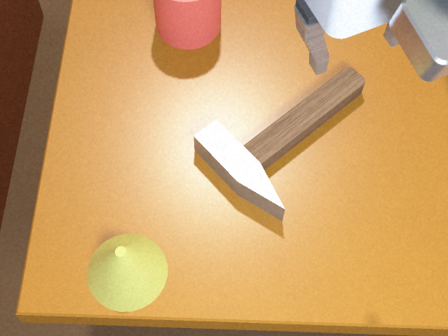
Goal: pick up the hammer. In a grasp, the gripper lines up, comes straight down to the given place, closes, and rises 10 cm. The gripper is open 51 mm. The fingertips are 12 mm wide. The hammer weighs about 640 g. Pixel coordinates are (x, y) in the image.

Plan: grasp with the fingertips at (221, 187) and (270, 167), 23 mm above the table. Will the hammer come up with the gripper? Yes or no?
Yes
